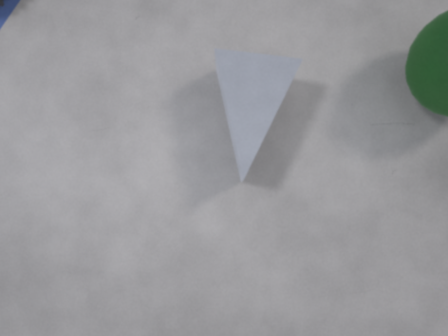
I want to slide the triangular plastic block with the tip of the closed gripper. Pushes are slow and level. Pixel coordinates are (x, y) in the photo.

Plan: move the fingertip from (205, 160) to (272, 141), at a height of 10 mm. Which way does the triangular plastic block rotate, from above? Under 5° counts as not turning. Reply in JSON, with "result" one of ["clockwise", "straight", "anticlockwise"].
{"result": "anticlockwise"}

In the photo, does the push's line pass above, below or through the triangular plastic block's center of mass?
Below it

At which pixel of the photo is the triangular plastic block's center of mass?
(251, 102)

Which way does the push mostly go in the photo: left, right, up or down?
right
